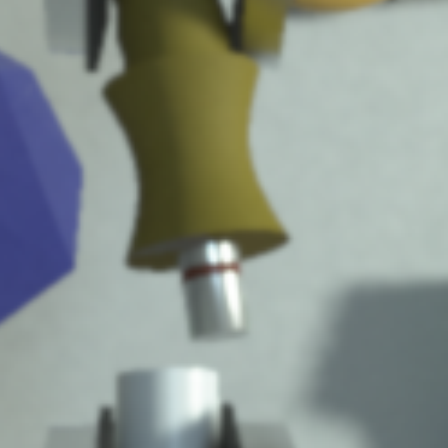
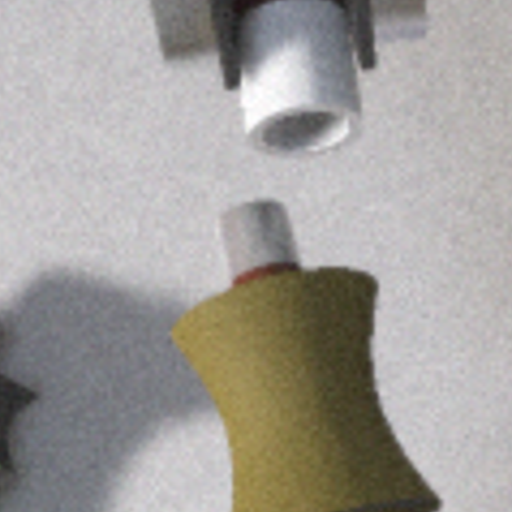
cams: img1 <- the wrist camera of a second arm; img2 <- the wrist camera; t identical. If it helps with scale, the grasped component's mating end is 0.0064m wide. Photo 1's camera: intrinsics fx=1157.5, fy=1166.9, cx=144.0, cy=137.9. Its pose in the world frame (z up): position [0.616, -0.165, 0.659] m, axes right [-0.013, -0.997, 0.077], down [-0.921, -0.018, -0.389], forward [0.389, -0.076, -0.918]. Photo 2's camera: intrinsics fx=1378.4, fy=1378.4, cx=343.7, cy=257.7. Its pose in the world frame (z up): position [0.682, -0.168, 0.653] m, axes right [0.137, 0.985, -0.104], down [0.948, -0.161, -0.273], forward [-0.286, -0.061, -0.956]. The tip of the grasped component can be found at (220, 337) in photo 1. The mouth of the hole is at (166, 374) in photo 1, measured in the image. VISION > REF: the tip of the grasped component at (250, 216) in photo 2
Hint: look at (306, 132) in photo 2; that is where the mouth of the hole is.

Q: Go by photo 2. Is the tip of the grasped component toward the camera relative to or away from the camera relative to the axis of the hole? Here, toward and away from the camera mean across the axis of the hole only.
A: Away
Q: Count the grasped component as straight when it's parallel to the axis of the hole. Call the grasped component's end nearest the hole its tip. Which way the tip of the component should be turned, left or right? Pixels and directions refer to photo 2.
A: It should be turned to the right.
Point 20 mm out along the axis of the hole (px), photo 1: (164, 177)
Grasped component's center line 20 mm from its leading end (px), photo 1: (191, 153)
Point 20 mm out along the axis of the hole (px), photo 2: (336, 359)
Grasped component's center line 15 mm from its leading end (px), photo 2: (293, 378)
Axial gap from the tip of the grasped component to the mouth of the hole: 4.5 mm
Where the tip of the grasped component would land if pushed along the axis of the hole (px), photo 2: (245, 169)
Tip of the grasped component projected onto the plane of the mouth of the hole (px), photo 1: (221, 381)
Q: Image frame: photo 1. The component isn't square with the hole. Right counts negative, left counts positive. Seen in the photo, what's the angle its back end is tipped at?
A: 8°
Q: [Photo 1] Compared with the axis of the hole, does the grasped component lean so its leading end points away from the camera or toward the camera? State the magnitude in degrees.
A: 0 degrees
